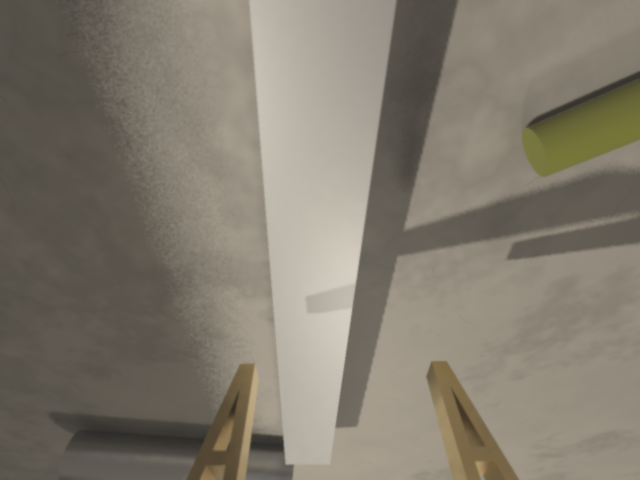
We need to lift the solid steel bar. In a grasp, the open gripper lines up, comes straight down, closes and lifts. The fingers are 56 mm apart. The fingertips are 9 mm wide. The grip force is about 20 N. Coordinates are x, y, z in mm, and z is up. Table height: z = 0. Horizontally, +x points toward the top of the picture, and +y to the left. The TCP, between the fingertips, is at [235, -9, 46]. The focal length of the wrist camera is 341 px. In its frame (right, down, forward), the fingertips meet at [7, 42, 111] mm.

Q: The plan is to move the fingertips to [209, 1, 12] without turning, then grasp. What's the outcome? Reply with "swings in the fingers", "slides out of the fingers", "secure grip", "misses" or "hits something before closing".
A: secure grip

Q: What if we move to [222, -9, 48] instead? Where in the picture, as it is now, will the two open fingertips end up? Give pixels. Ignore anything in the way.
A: [261, 398] and [423, 396]

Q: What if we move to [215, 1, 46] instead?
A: [235, 401] and [389, 398]

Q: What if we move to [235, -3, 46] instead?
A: [238, 371] and [409, 369]

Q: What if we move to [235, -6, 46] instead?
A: [248, 371] and [420, 368]

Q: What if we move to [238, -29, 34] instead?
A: [319, 334] and [479, 332]

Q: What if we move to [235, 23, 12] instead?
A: [190, 294] and [329, 291]

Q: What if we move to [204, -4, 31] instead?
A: [260, 378] and [394, 376]

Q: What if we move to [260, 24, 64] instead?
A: [95, 388] and [331, 385]
